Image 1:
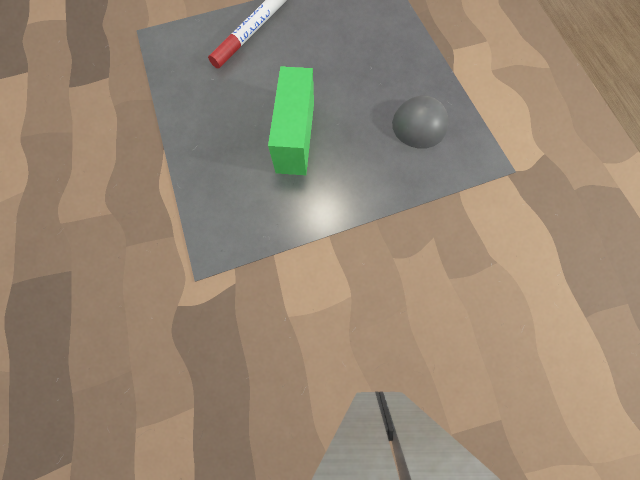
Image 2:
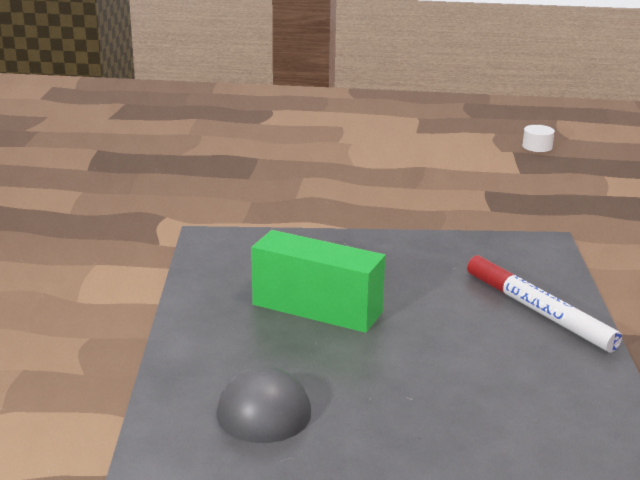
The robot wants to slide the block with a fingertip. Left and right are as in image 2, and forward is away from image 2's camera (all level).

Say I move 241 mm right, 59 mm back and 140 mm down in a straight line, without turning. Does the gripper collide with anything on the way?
Yes.
